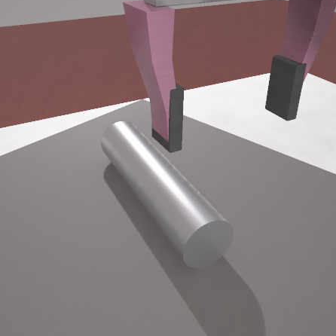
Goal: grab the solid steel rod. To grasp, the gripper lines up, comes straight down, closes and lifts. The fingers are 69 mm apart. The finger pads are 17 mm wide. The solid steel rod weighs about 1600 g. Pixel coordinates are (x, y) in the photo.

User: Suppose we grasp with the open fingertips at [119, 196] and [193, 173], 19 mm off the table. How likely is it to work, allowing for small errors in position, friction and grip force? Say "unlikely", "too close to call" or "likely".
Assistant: too close to call
